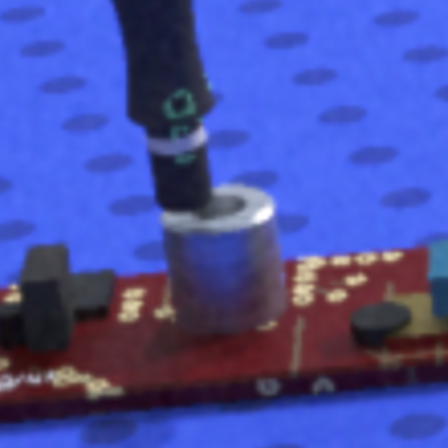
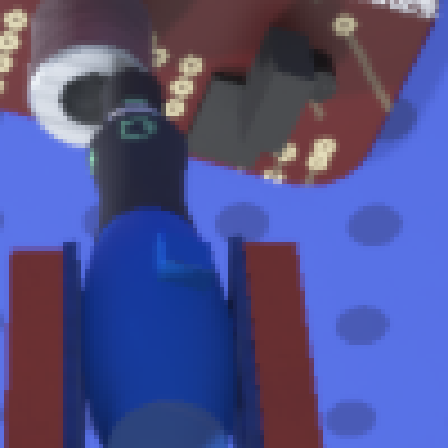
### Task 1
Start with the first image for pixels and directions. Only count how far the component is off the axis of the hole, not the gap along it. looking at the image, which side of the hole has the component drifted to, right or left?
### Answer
left

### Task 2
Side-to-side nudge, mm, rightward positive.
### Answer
2.7 mm

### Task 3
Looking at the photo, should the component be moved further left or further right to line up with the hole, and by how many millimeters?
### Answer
Further right, 2.7 mm

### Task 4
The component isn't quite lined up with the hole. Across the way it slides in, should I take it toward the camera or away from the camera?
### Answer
away

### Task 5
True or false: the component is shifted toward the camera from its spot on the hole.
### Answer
True

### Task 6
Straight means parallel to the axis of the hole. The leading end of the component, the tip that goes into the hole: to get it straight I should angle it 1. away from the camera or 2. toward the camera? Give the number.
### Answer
2

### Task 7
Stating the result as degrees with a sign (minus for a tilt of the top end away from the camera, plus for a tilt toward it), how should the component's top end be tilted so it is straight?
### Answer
-4.9°
